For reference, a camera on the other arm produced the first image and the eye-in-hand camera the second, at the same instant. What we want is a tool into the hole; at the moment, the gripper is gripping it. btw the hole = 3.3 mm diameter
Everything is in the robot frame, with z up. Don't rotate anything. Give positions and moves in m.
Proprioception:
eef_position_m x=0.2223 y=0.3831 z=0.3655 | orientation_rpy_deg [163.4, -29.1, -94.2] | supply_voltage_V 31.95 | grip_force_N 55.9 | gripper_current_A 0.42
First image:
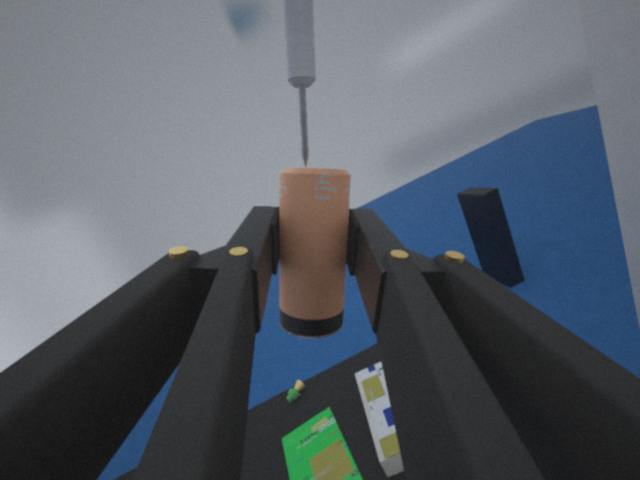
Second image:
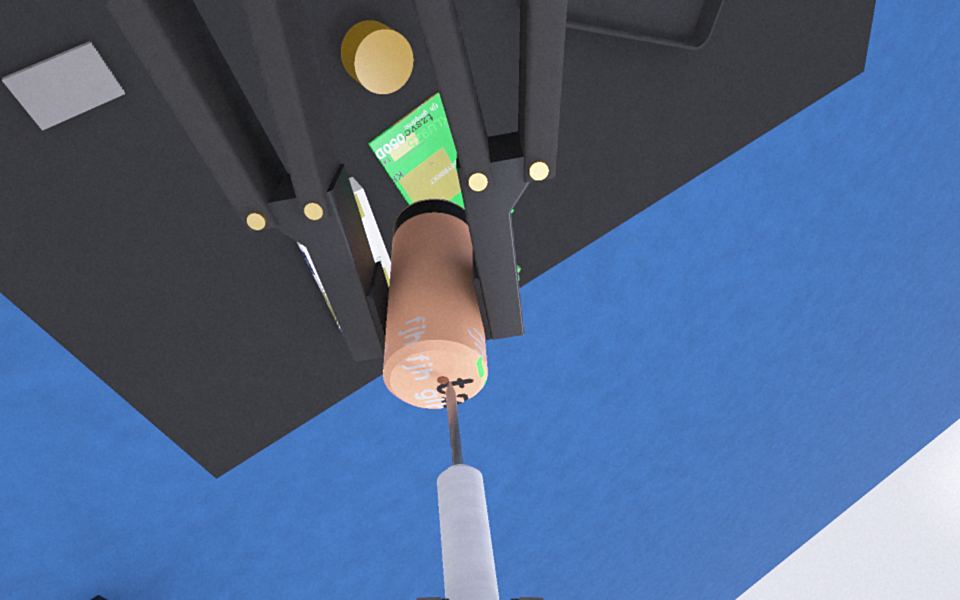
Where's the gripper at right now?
x=0.2223 y=0.3831 z=0.3655
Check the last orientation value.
[163.4, -29.1, -94.2]
